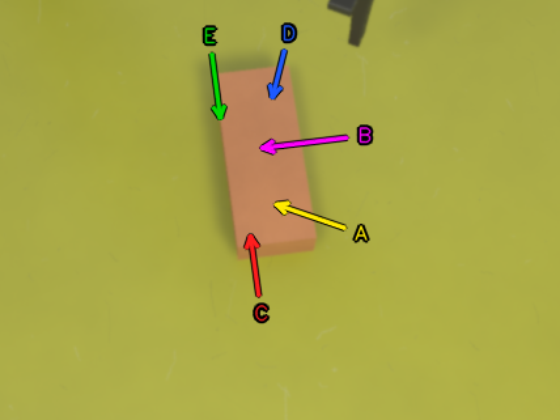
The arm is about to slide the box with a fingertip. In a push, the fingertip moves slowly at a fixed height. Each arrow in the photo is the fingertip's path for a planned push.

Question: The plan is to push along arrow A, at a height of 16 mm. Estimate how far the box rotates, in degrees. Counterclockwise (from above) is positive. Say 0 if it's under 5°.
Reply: -18
